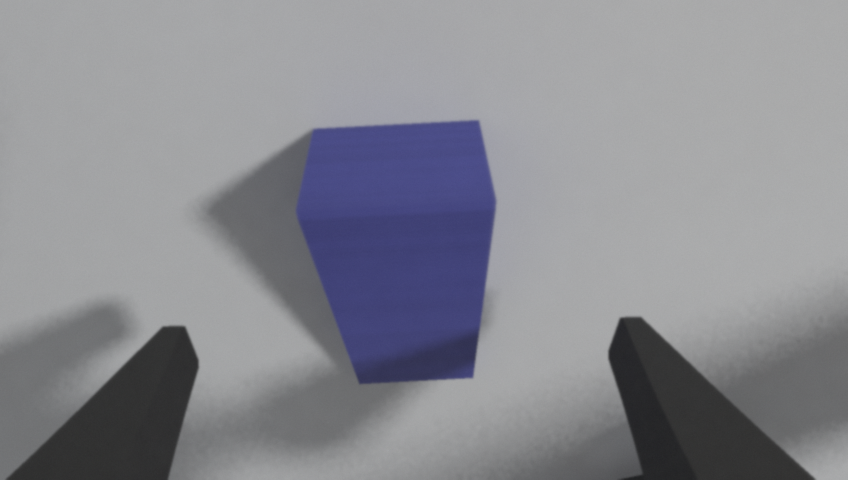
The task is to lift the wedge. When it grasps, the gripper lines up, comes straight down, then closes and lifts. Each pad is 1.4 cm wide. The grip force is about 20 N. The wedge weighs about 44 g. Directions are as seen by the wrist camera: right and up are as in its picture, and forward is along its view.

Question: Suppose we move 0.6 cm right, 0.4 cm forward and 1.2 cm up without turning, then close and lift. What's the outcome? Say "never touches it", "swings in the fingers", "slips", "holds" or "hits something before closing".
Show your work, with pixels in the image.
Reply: Open fingertips: (226, 284) and (634, 277)
Their height above the table: 1.6 cm
Way in: clear.
The fingers overlap it by 0.6 cm from their tips.
Width at the pads: 3.4 cm
Once gripped, the pads press on it head-on.
Weight: about 44 g
Center of mass: (405, 265), 0.2 cm horizontally from the middle of where it's gripped
The pads can hold that.
Answer: holds

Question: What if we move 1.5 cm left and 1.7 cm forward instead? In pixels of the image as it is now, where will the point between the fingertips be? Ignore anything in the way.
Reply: (348, 327)

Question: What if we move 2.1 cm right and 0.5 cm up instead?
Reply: (502, 318)

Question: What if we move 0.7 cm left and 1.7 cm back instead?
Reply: (368, 353)

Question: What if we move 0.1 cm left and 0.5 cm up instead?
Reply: (399, 317)
